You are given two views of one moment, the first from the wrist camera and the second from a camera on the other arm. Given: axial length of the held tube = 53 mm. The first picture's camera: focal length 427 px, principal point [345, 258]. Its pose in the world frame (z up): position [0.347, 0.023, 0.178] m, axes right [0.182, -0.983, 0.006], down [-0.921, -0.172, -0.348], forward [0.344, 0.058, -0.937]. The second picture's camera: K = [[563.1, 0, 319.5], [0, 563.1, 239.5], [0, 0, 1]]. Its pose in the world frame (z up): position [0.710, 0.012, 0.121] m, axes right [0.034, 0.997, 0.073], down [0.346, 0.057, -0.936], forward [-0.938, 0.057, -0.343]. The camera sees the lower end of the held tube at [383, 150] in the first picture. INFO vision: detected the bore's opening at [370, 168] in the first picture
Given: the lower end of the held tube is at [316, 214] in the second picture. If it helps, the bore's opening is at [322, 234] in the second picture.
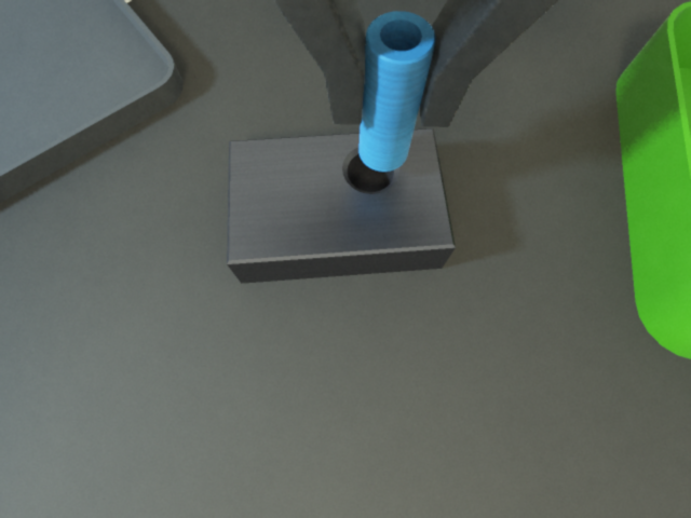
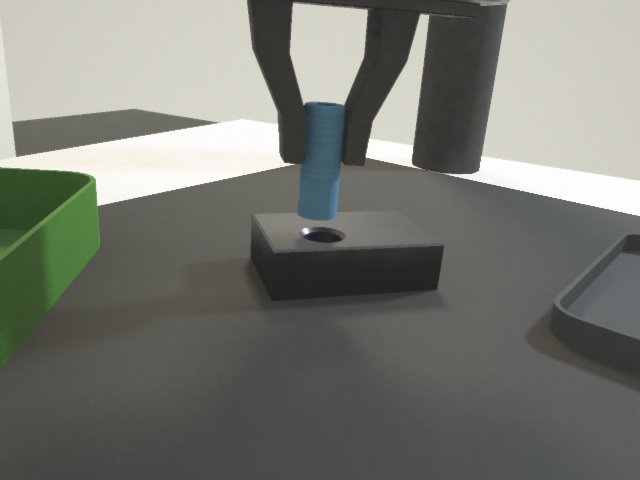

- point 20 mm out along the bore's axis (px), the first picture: [374, 139]
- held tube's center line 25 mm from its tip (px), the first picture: [390, 106]
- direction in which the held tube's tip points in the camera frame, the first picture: [-0.01, 0.35, 0.94]
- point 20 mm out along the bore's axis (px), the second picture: [325, 196]
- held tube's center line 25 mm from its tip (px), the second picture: [320, 164]
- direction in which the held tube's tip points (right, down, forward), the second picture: [-0.07, 0.94, 0.34]
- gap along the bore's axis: 11 mm
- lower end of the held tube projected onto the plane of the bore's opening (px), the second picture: [315, 235]
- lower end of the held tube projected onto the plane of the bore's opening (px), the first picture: [381, 165]
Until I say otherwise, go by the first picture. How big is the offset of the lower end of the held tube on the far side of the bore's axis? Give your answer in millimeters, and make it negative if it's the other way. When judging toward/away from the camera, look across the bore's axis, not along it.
+2
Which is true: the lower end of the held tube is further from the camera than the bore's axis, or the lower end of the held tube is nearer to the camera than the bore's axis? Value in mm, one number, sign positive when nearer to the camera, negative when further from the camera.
-2
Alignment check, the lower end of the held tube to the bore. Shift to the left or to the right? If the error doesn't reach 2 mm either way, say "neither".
left
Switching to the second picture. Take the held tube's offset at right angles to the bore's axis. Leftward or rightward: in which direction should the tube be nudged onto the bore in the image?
Rightward
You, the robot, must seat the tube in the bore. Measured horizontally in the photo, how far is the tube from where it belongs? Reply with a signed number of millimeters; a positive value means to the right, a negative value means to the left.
-4 mm
